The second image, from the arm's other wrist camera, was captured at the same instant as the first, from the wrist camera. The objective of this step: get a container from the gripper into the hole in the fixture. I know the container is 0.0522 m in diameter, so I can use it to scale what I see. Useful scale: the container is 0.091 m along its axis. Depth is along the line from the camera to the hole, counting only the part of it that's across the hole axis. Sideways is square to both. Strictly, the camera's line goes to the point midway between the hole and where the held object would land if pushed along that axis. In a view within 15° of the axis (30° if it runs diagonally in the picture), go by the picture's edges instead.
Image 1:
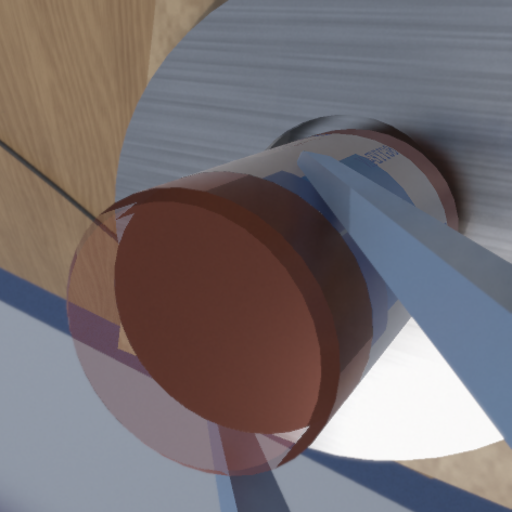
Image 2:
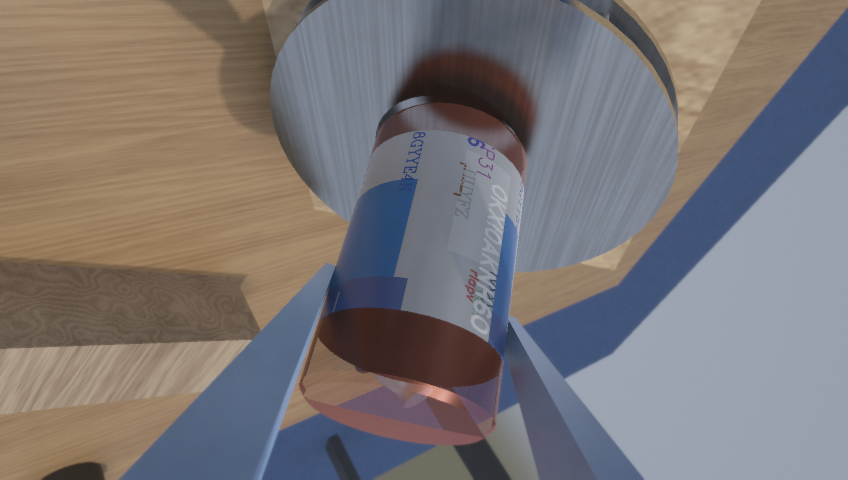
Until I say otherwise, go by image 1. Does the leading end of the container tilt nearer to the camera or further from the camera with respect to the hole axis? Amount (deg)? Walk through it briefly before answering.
If it were straight, the container would be seen about 18° from end-on
It's seen about 21° from end-on
Its rear end leans 21 - 18 = 3° further from the camera, so its leading end points nearer to the camera
Answer: nearer, 3 degrees
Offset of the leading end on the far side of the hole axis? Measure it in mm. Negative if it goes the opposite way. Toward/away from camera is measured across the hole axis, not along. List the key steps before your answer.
Image 1: leading end at x=347, y=224, hole at x=334, y=212
Image 2: leading end at x=450, y=155, hole at x=448, y=154
Let g be the gap along the axis, d the offset away from image 1's camera, and s the offset downward in image 1
s ≈ 4.8 mm
In image 1 it looks -1.1 mm out along the axis: 0.31 g + 0.95 d - 0.04 s = -1.1
In image 2 it looks 0.0 mm out along the axis: 0.75 g + 0.41 d - 0.53 s = 0.0
Solving: g = 4.8 mm, d = -2.5 mm
Answer: -2.5
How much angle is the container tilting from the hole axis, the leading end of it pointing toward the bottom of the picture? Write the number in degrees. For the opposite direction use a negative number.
-1
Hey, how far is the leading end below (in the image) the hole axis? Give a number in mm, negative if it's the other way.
4.8
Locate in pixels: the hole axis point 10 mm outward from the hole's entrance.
x=323, y=217
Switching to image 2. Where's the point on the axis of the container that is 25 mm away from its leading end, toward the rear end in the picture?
x=438, y=214
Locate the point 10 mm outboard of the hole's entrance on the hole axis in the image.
x=442, y=175
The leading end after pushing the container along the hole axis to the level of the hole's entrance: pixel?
x=453, y=145
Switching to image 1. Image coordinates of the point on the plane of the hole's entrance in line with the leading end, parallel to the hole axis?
x=352, y=221
